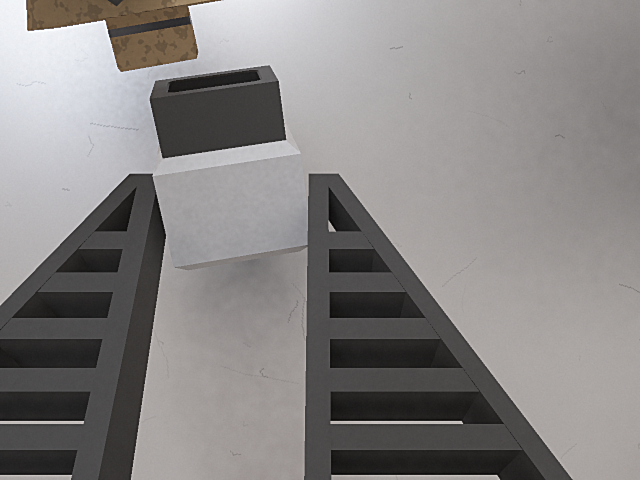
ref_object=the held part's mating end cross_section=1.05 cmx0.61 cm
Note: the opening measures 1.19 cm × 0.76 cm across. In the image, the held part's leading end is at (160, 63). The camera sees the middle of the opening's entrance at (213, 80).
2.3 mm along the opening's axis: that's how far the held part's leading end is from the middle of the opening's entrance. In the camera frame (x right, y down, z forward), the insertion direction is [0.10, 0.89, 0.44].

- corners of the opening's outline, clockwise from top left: (169, 81), (256, 69), (261, 79), (166, 93)
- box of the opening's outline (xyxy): [166, 69, 261, 93]
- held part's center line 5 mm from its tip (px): (151, 25)
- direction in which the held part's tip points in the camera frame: [0.16, 0.92, 0.36]
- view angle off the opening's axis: 79 deg
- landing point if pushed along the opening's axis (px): (164, 81)
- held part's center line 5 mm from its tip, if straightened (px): (152, 25)
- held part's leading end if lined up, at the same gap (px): (210, 62)
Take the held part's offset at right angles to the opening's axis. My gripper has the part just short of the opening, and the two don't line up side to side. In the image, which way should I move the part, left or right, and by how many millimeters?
Right, 6.5 mm
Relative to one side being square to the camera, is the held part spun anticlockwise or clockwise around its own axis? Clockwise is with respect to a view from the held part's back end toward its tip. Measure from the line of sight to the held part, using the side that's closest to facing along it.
clockwise
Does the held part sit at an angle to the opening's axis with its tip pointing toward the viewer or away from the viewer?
toward
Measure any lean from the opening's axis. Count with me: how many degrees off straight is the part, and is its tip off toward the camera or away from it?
5 degrees, toward the camera.
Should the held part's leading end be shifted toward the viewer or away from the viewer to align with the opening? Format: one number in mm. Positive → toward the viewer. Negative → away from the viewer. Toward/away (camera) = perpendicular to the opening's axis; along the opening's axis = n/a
4.8
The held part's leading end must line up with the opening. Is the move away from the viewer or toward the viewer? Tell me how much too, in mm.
toward, 4.8 mm
